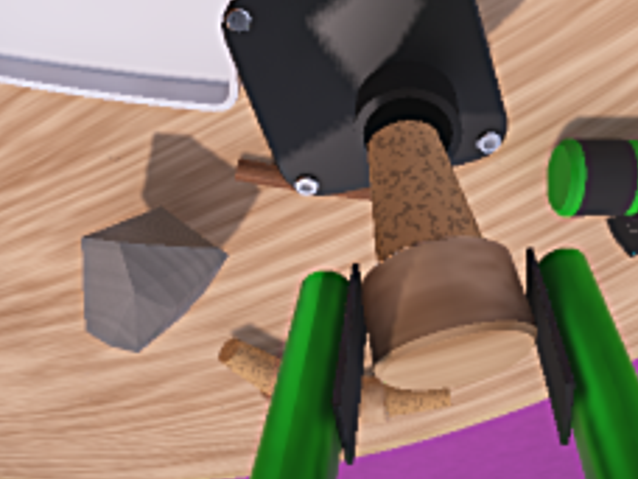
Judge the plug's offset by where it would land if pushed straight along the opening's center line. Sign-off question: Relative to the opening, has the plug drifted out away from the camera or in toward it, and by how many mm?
In toward the camera, 3 mm

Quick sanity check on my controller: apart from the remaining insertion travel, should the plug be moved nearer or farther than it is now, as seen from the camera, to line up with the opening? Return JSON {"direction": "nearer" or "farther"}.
{"direction": "farther"}

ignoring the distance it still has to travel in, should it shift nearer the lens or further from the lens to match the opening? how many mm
further from the lens, 3 mm

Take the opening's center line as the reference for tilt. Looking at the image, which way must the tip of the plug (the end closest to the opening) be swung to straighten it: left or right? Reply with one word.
right

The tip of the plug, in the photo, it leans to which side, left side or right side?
left

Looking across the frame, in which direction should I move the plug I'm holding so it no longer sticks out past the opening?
To the right.

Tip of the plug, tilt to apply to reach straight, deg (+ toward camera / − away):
-17°

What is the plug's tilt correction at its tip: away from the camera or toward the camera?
The tip needs 17° away from the camera.
